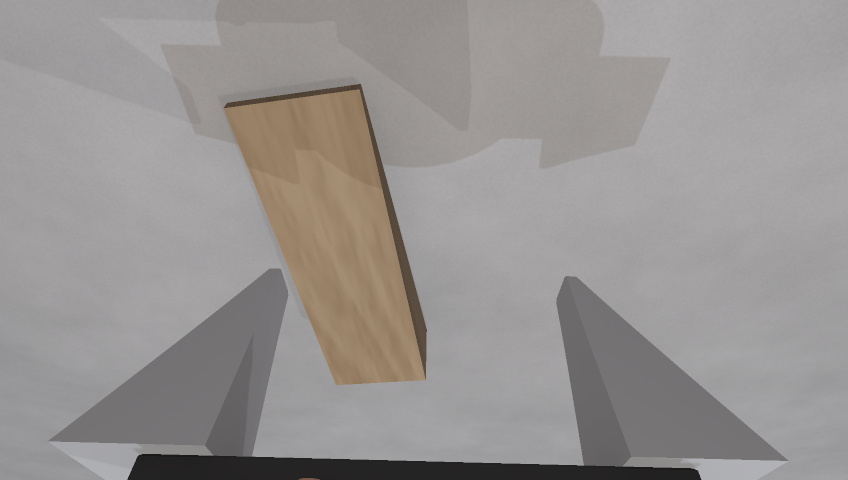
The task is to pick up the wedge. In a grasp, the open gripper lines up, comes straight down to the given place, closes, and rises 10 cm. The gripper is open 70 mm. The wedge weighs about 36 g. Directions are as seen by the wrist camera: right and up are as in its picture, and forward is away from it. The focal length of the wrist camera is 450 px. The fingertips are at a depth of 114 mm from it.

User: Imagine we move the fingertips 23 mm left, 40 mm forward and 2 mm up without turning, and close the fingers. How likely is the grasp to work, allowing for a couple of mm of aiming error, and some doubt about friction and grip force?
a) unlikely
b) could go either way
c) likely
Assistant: c
